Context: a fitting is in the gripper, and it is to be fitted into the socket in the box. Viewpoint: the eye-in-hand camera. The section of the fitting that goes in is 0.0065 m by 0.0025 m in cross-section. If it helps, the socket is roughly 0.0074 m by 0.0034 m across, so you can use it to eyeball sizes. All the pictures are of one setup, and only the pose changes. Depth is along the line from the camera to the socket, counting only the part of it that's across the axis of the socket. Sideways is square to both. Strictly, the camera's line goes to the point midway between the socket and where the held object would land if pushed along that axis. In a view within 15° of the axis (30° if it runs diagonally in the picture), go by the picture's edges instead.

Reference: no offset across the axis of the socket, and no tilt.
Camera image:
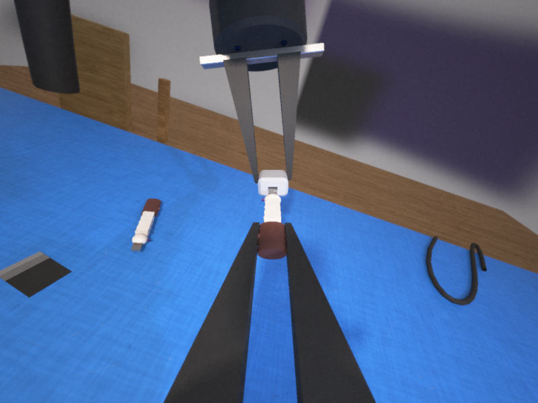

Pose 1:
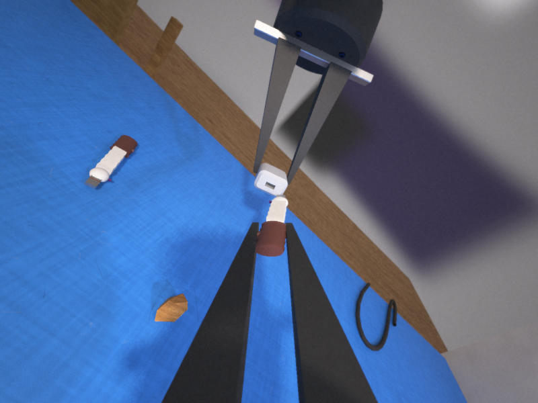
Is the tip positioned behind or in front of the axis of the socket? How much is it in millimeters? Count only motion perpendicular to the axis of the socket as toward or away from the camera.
behind, 8.3 mm
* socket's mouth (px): (269, 185)
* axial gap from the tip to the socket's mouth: 0.9 mm

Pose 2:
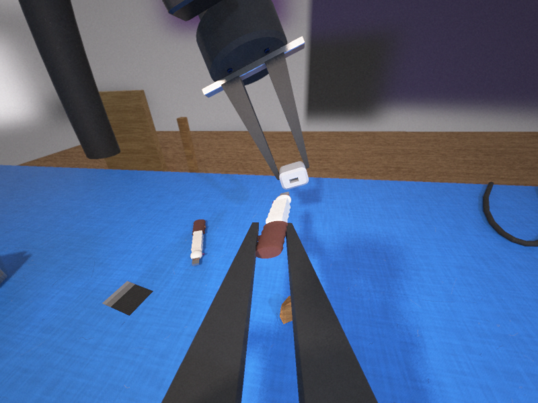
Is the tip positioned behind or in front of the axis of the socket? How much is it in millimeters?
behind, 1.1 mm
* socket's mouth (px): (294, 180)
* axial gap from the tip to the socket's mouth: 24.5 mm

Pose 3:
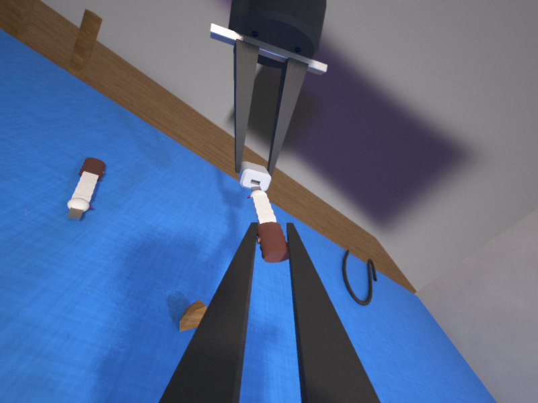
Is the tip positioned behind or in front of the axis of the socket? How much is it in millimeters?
in front, 1.3 mm
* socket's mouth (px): (255, 182)
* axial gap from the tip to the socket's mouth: 11.9 mm

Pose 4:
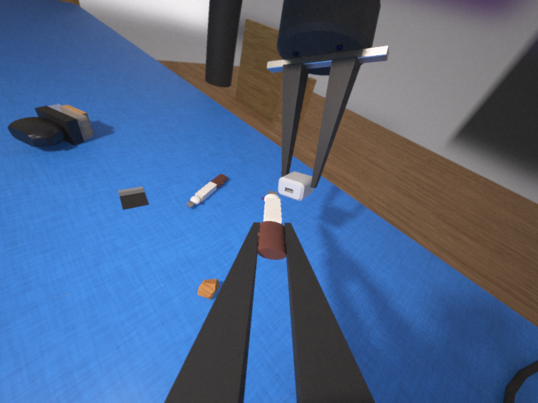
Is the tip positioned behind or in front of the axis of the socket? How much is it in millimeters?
behind, 2.2 mm
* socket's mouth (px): (288, 190)
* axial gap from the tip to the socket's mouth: 16.4 mm

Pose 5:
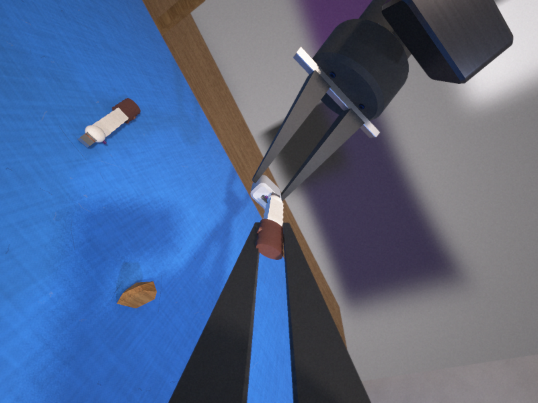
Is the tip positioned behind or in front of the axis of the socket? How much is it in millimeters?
in front, 4.3 mm
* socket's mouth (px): (265, 199)
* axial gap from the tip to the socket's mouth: 2.4 mm

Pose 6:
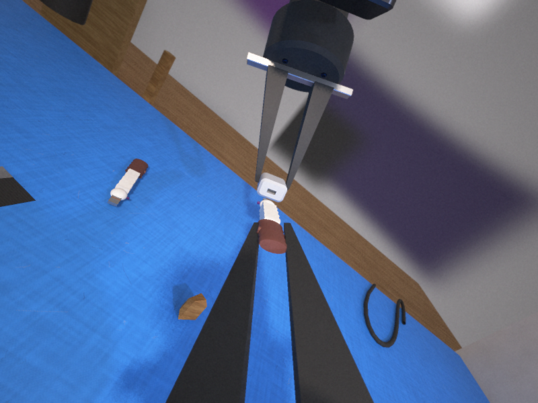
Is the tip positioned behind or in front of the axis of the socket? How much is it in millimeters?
behind, 1.2 mm
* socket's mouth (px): (271, 191)
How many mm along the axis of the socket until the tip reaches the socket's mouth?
Can't tell exactly at this size: roughly 3 to 22 mm. A closer look would help.
